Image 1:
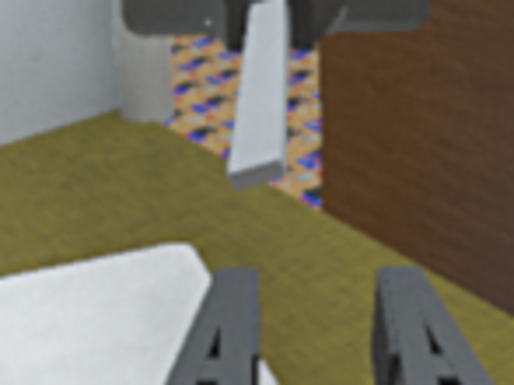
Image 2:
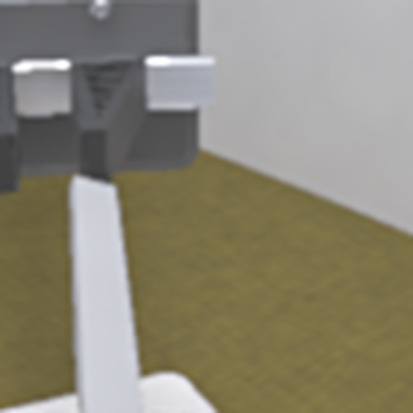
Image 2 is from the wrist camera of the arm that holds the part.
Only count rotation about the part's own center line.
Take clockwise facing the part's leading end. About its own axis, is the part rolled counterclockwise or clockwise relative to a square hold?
Counterclockwise
